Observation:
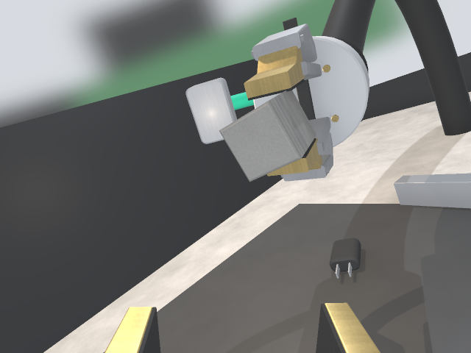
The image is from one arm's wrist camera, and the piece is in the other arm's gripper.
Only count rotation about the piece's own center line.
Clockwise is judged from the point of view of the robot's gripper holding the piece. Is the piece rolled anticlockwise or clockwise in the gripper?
Clockwise
